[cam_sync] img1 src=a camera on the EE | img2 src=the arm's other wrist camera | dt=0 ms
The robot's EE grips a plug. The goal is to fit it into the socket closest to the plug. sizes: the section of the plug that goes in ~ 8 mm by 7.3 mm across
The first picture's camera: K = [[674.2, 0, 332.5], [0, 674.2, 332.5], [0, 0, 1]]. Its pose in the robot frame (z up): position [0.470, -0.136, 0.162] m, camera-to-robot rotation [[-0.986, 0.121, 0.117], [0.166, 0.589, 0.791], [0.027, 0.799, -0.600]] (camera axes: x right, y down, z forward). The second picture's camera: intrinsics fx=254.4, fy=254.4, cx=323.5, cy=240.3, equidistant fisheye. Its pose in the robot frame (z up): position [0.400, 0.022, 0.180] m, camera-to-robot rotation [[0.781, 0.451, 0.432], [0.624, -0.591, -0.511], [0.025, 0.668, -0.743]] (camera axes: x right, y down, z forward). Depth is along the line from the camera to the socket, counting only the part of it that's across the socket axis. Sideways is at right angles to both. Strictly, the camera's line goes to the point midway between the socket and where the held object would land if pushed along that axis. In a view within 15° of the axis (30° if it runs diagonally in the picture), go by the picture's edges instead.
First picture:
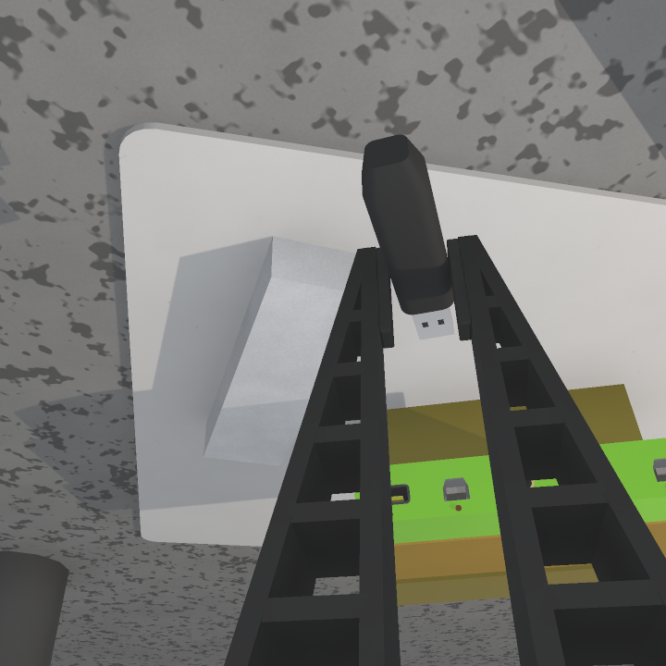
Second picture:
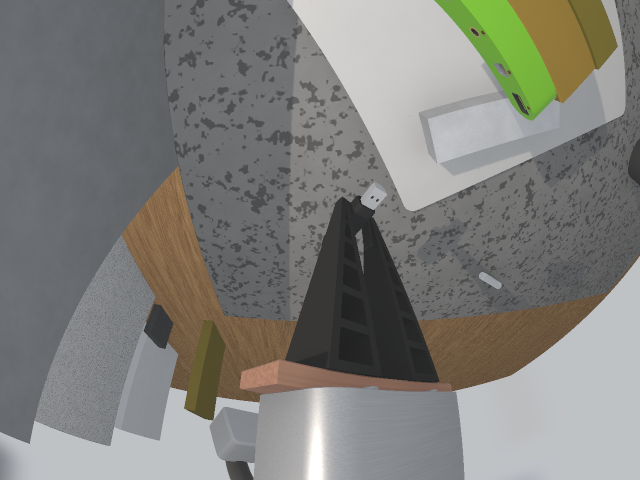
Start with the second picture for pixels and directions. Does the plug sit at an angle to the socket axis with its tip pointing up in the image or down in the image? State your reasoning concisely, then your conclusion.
Tip at [380, 187]
20 mm back along its center line: [357, 213]
If it were straight, that would be at [354, 211]
The difference has a component of 3.8 px down in the image
At about 1.82 px/mm, that's 3.8 / 1.82 = 2.1 mm
Its back end leans asin(2.1 / 20) = 6° that way, so its tip points up in the image
Answer: up
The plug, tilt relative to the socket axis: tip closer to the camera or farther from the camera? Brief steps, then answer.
If it were straight, the plug would be seen about 103° from end-on
It's seen about 106° from end-on
Its back end leans 106 - 103 = 3° farther from the camera, so its tip points closer to the camera
Answer: closer
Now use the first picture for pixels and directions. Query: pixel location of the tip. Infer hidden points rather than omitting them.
[435, 325]
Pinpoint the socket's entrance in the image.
[455, 489]
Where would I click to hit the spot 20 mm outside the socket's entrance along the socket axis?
[454, 462]
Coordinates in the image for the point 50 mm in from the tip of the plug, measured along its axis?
[388, 159]
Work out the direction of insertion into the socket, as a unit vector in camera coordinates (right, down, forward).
[0.17, 0.59, 0.79]
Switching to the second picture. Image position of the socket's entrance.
[501, 69]
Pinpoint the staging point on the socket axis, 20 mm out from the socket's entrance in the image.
[475, 93]
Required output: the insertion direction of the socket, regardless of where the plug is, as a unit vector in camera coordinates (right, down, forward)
[0.62, -0.59, -0.51]
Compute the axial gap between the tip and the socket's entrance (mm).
89.3 mm
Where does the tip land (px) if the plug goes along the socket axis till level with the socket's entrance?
[500, 72]
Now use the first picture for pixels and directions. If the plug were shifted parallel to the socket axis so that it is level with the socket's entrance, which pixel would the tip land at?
[447, 483]
